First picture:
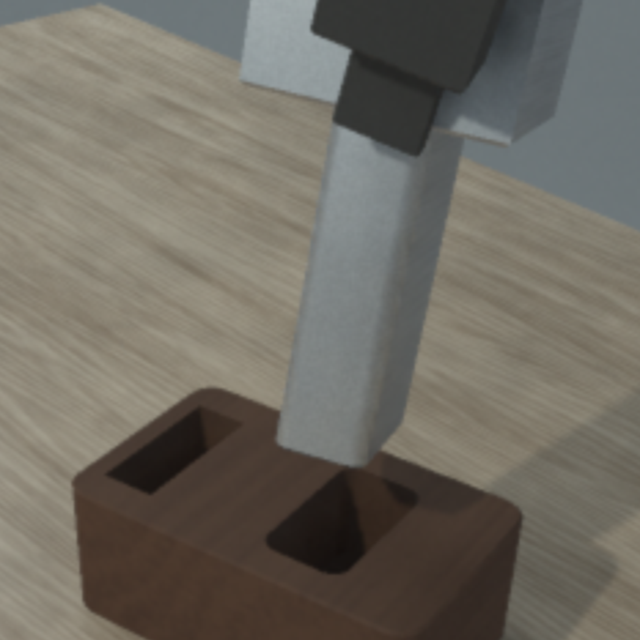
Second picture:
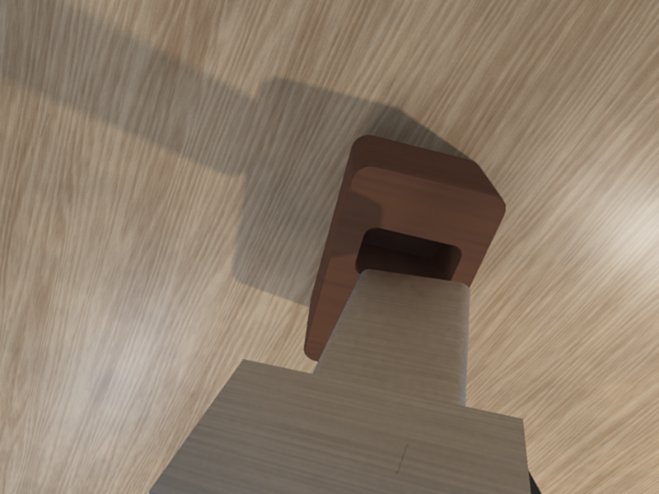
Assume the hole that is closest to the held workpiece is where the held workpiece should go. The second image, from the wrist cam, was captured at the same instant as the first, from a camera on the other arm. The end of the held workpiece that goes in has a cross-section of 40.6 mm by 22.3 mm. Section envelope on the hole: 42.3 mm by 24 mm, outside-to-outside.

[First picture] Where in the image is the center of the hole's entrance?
x=344, y=518
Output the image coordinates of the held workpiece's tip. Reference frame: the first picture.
x=341, y=432
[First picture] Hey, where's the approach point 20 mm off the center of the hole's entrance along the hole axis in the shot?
x=348, y=453
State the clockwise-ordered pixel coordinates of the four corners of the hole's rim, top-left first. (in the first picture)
x=256, y=543, x=348, y=463, x=426, y=495, x=339, y=580
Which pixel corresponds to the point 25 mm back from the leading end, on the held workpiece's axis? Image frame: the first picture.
x=360, y=334
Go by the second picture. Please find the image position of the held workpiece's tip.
x=412, y=300
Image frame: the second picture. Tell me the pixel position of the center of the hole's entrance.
x=407, y=260
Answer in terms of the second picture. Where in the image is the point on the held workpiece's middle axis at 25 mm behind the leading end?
x=402, y=340
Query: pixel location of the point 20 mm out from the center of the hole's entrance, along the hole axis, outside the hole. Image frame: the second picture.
x=412, y=287
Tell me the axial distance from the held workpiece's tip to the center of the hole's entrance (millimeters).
25.2
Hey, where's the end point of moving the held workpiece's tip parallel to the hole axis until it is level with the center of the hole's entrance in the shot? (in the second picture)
x=405, y=265
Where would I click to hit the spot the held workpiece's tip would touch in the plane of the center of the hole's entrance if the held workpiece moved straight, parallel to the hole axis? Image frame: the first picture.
x=336, y=515
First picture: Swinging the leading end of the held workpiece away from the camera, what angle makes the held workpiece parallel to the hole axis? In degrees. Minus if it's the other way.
13
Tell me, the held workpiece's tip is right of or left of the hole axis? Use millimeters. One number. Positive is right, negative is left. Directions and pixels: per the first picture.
-1.9
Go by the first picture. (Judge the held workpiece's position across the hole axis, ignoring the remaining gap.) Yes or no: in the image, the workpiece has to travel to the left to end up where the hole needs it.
No
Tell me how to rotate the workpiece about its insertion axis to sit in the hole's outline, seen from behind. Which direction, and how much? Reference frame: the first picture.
Clockwise, 14 degrees
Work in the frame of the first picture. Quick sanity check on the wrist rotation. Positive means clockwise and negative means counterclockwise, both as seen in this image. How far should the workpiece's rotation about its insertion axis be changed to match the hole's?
14°
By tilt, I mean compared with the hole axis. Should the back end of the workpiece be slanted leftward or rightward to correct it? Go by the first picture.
It should be slanted leftward.
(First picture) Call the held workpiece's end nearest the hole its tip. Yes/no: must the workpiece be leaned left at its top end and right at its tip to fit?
yes
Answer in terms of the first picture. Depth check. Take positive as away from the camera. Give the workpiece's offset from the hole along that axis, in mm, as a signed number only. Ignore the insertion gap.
+1.2
